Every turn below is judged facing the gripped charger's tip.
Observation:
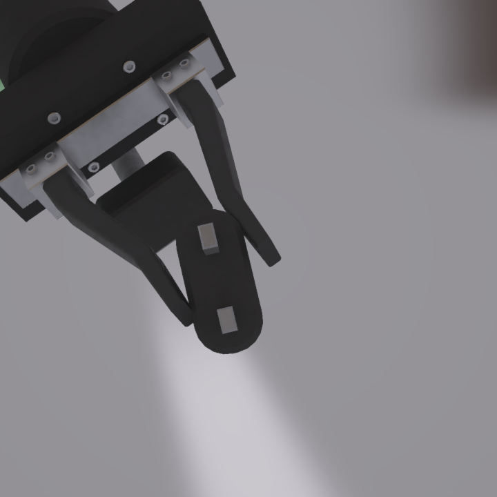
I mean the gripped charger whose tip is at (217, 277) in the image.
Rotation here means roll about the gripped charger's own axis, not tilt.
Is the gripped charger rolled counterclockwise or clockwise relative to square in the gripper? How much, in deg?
Clockwise, 22 degrees

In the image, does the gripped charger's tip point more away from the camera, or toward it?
Toward
